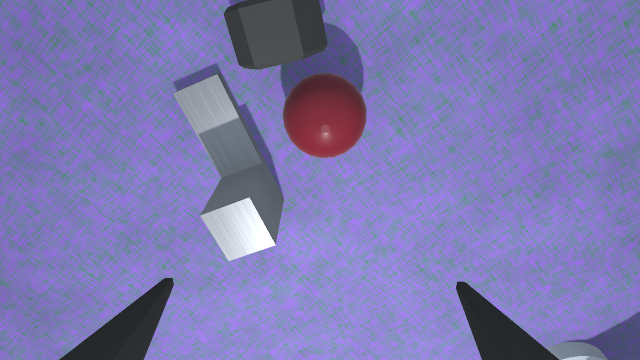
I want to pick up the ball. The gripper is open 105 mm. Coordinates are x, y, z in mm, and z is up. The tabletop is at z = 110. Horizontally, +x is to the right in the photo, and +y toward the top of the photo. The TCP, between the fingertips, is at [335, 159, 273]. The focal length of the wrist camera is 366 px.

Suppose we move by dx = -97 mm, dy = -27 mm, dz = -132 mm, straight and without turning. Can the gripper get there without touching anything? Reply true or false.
false
